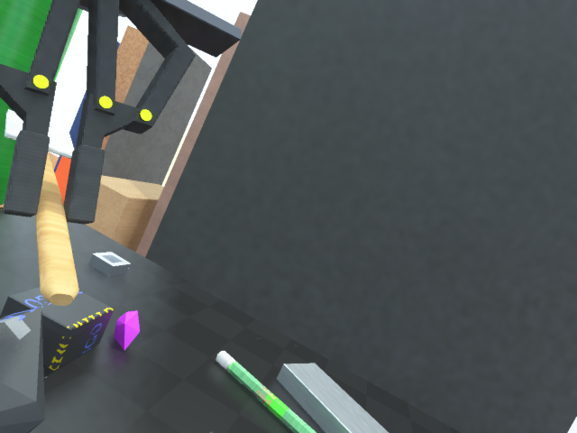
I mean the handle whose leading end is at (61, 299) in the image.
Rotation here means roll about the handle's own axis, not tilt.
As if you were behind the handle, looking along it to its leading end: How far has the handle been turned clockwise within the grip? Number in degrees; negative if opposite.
-8

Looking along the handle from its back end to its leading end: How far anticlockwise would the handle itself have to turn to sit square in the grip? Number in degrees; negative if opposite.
-8
